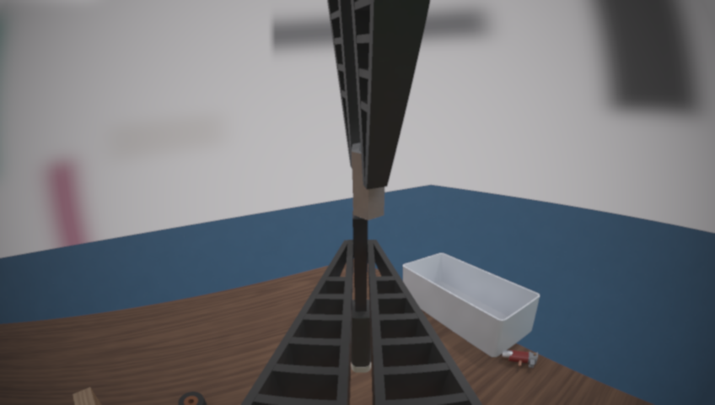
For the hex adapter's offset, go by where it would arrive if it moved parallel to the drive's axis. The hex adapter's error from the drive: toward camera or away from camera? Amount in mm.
Toward camera, 1.2 mm.

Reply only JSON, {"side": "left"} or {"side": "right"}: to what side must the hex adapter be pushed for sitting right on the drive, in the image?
{"side": "left"}

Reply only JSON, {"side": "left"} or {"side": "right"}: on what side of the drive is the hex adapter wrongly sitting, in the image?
{"side": "right"}
